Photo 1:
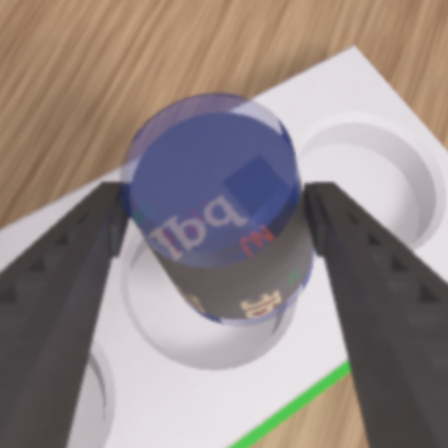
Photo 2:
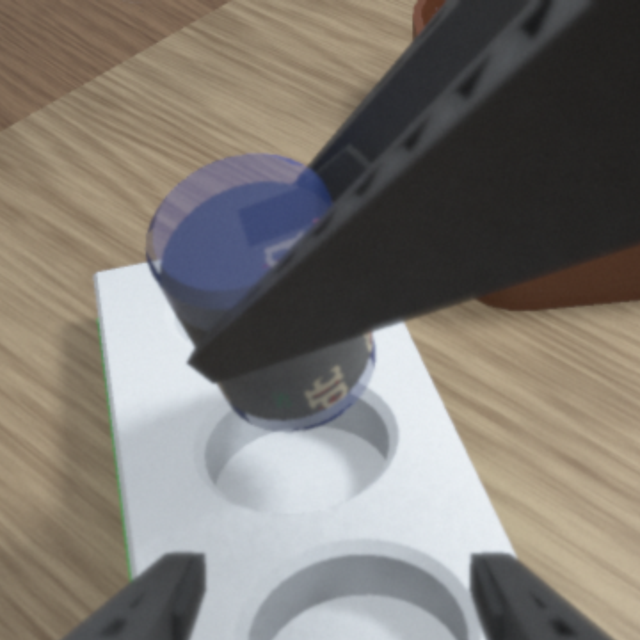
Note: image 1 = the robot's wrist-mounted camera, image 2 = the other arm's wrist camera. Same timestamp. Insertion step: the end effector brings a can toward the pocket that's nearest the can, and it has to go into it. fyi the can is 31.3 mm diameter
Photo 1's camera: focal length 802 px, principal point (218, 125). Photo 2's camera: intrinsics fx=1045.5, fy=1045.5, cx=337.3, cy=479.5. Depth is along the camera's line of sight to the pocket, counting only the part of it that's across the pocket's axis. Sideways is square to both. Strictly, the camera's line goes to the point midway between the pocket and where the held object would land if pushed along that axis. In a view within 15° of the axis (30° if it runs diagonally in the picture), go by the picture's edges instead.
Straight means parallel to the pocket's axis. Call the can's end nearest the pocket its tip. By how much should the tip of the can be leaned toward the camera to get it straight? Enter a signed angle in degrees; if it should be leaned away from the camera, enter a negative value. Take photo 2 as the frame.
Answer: 17°

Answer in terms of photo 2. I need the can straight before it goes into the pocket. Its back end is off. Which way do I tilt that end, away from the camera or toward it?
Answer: Away from the camera.

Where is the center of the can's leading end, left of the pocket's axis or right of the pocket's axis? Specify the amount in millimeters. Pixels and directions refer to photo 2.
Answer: right, 2.7 mm

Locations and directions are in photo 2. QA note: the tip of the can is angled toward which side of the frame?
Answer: Right

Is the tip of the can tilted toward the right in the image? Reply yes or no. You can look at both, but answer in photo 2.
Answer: yes

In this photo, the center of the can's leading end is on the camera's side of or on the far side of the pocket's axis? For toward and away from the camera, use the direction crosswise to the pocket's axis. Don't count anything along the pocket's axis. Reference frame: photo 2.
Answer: far side

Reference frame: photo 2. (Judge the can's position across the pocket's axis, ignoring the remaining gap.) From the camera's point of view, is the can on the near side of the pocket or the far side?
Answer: The far side.

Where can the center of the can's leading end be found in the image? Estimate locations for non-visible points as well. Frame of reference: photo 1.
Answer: (243, 258)

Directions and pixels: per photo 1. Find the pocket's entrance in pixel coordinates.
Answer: (210, 279)

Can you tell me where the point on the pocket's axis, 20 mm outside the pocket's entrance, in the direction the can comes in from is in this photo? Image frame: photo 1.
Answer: (225, 246)

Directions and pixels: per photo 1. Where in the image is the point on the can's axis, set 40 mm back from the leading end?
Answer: (208, 172)

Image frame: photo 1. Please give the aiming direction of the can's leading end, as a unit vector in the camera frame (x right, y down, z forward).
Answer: [0.18, 0.52, 0.84]

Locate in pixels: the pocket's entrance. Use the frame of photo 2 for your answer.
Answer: (295, 438)

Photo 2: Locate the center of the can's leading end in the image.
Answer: (299, 367)

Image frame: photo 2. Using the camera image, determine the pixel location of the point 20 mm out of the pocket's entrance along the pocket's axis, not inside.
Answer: (284, 361)

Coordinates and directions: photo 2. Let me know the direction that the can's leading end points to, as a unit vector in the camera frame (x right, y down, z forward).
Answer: [0.21, 0.44, 0.88]

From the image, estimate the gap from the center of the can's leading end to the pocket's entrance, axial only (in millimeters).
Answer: 15.0 mm

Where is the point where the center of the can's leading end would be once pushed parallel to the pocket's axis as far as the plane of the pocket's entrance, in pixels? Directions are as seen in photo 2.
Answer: (307, 423)

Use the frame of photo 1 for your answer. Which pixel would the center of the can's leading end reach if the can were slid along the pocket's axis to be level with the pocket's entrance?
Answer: (231, 282)
